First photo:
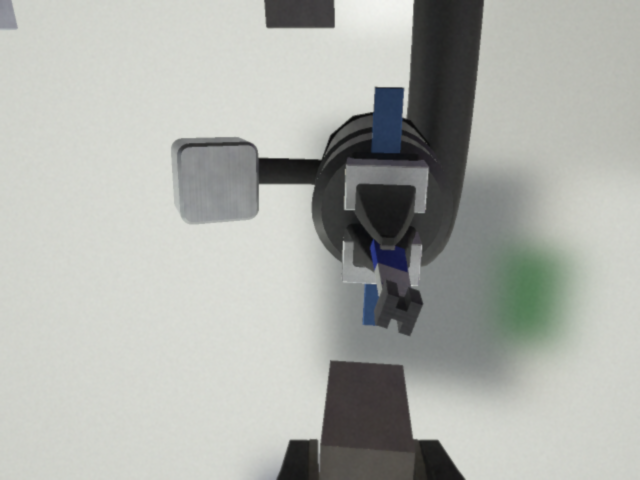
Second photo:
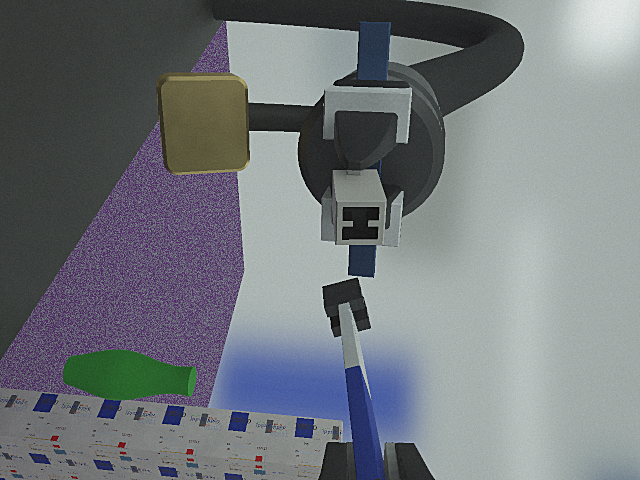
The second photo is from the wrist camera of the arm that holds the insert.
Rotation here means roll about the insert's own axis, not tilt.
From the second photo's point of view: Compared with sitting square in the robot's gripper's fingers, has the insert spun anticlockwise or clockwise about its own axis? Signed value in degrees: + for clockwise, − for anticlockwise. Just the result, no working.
-16

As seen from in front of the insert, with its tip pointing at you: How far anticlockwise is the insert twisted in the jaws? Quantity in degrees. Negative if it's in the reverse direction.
-16
